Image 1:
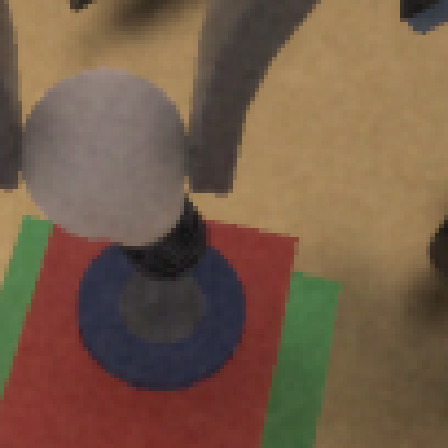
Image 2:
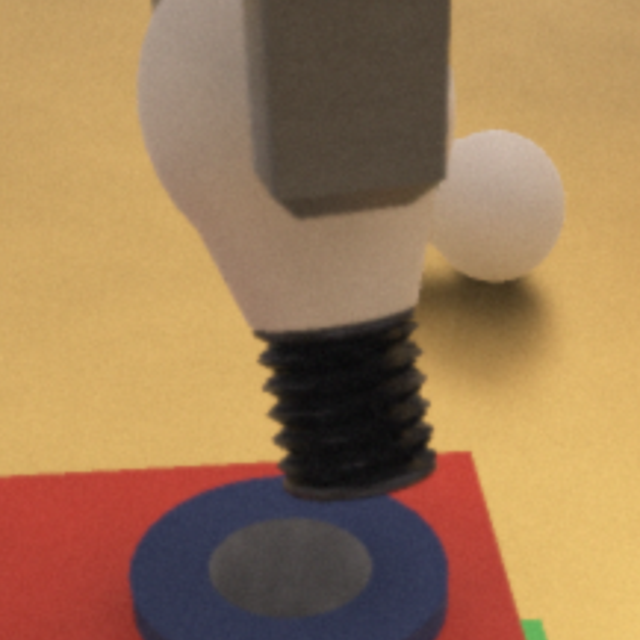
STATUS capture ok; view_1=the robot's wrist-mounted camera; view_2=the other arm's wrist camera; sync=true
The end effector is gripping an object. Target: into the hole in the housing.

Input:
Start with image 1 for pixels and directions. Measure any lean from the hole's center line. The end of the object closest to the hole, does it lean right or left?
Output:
It leans right.

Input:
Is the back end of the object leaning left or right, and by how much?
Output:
Left, 21°

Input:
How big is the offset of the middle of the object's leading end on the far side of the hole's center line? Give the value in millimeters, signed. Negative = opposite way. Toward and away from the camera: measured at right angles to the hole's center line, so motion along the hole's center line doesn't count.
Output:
5.6

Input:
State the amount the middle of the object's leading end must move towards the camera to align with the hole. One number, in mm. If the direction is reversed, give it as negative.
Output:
5.6

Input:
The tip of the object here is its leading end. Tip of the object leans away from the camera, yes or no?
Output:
Yes

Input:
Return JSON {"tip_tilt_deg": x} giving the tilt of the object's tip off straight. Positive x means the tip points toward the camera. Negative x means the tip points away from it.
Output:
{"tip_tilt_deg": -5}

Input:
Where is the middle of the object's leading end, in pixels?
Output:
(169, 245)

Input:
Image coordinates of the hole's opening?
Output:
(161, 303)

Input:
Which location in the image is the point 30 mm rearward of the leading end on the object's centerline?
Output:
(90, 134)

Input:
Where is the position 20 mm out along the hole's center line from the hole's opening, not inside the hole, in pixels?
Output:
(170, 232)

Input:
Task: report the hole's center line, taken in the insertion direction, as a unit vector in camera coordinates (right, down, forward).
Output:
[0.00, 0.51, 0.86]

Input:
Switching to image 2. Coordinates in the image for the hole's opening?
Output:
(290, 566)

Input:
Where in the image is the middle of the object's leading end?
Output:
(361, 480)

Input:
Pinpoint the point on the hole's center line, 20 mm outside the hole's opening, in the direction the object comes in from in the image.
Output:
(276, 327)

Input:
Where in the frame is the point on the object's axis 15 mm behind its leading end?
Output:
(325, 268)

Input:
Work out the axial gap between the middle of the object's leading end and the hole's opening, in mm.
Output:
7.2 mm

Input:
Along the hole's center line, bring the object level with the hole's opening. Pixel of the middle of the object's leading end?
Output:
(362, 558)

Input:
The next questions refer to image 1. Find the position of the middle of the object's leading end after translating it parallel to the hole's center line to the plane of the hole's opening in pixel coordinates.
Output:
(166, 269)

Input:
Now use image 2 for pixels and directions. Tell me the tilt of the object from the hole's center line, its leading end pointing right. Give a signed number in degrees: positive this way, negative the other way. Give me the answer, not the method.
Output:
8

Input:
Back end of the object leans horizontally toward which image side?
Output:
Left
